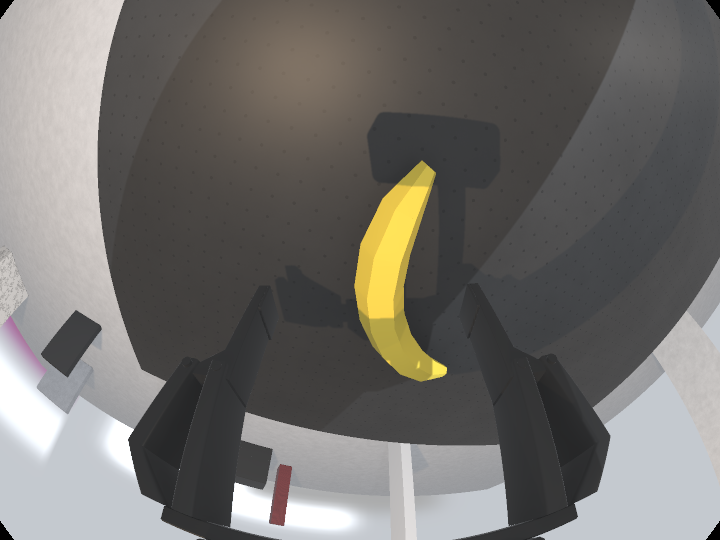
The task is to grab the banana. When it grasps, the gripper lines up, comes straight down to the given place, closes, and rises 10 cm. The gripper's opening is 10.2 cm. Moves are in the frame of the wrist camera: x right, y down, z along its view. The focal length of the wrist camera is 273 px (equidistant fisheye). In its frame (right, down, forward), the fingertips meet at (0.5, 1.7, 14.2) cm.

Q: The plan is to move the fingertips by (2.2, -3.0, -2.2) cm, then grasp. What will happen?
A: The fingers miss it, and close on air.

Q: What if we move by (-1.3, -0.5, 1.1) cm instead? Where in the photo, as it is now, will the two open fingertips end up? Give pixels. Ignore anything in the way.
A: (259, 290) and (434, 289)

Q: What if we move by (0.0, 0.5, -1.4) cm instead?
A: (266, 315) and (472, 313)

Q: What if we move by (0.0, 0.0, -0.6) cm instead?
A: (271, 303) and (466, 301)

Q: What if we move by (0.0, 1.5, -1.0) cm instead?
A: (270, 332) and (468, 330)

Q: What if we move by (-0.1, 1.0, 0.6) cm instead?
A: (277, 317) and (457, 315)

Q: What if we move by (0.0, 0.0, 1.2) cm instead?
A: (281, 299) and (455, 298)
